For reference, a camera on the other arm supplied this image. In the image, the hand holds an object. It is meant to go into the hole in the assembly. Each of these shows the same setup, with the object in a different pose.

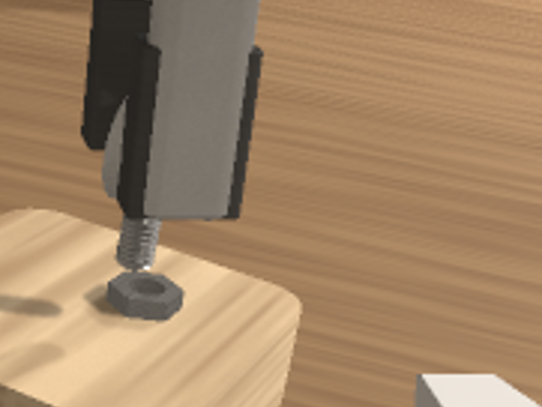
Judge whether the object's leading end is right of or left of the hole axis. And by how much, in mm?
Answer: Left, 3.4 mm
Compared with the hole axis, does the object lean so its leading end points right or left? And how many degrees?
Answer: Left, 1 degree
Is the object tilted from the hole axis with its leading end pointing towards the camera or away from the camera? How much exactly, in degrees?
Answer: Away, 4 degrees
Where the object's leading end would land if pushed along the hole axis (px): (127,302)
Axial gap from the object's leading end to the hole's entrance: 9.2 mm

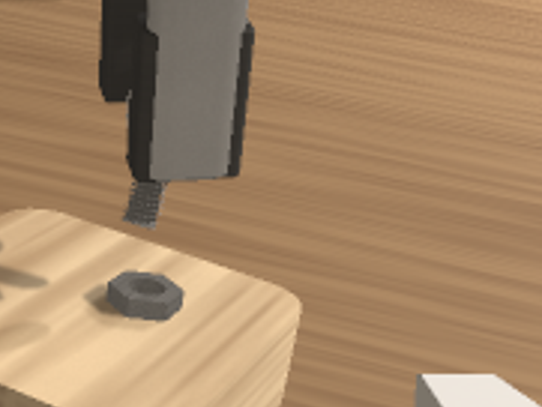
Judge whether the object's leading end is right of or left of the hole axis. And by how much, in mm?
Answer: Left, 3.8 mm
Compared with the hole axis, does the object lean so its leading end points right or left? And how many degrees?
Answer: Left, 7 degrees
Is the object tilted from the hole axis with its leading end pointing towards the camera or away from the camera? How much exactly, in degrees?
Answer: Towards, 17 degrees
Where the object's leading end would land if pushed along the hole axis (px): (129,279)
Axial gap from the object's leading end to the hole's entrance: 13.0 mm

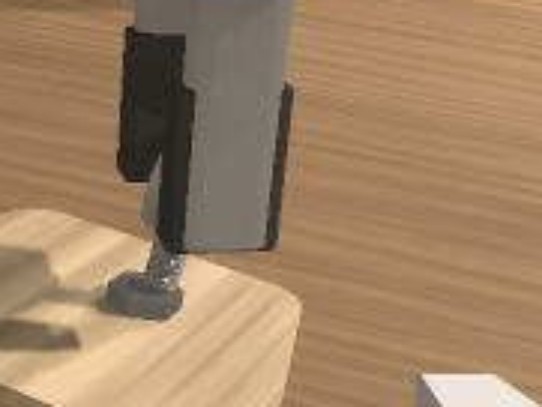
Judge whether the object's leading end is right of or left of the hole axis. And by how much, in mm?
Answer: Right, 2.8 mm
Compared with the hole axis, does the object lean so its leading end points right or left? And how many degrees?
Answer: Left, 6 degrees
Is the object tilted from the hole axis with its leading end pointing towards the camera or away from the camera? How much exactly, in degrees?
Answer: Away, 8 degrees
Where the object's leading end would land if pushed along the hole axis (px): (159,288)
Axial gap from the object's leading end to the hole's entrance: 1.8 mm

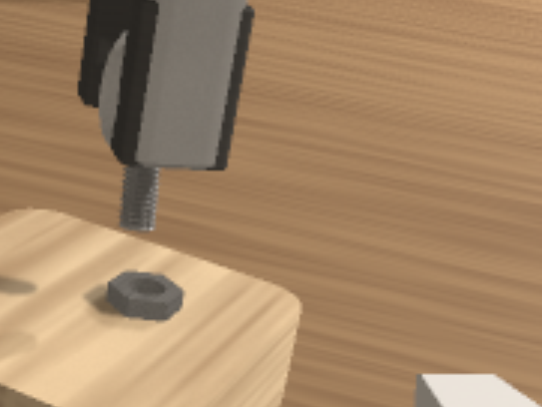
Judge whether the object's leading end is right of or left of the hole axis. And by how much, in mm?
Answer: Left, 4.1 mm
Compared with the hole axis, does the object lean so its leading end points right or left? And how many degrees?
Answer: Right, 3 degrees
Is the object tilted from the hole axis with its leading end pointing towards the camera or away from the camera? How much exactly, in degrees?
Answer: Towards, 10 degrees
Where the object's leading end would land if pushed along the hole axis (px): (127,286)
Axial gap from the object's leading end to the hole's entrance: 13.7 mm

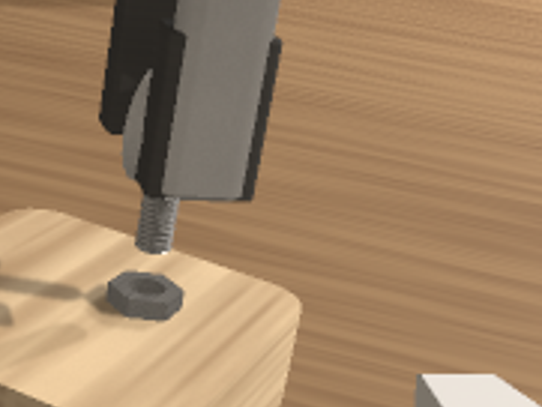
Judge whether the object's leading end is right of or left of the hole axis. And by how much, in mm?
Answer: 0.0 mm
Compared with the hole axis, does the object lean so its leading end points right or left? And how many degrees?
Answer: 0 degrees
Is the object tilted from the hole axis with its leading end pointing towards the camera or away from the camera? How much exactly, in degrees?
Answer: 0 degrees
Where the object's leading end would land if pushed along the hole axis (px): (146,286)
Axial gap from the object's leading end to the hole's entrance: 9.1 mm

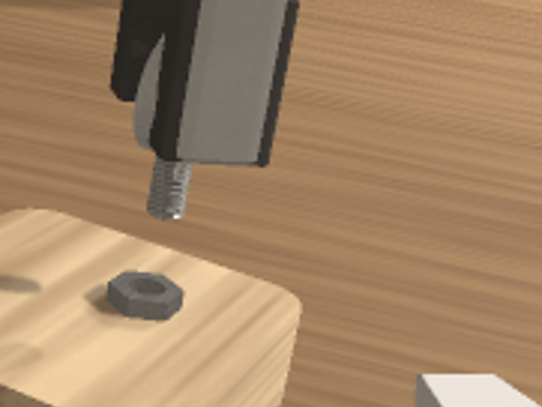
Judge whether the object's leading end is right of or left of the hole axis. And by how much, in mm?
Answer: Right, 1.3 mm
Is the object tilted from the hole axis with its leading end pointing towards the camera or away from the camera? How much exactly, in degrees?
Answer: Away, 5 degrees
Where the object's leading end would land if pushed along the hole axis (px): (152,286)
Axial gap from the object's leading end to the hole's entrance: 17.4 mm

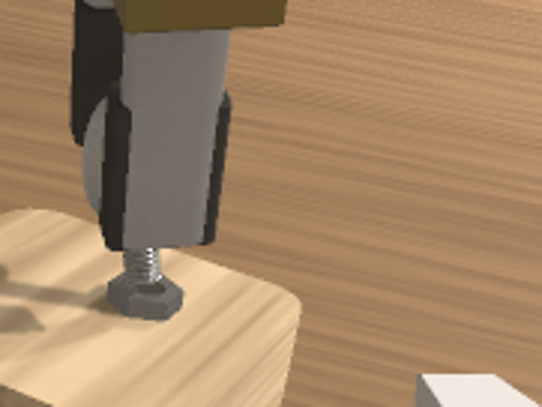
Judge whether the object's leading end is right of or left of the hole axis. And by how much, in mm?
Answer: Left, 1.0 mm
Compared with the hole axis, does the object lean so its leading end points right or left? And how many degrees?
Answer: Right, 12 degrees
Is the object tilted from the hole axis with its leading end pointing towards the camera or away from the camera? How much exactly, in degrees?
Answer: 0 degrees
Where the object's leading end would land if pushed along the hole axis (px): (140,290)
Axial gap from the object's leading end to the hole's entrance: 2.9 mm

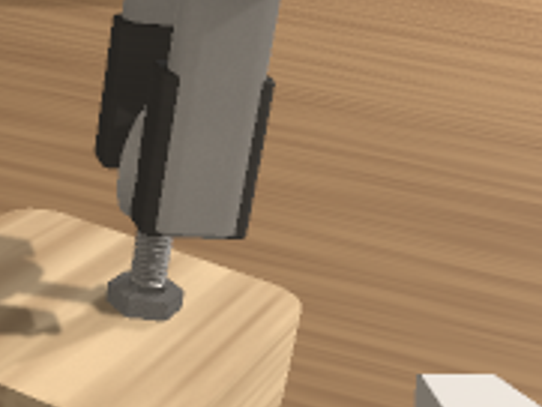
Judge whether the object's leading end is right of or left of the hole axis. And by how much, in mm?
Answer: 0.0 mm
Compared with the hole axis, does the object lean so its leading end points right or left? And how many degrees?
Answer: 0 degrees
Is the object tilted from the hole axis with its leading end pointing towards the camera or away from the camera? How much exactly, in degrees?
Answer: 0 degrees
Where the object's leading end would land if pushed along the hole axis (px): (146,286)
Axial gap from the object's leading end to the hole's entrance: 1.4 mm
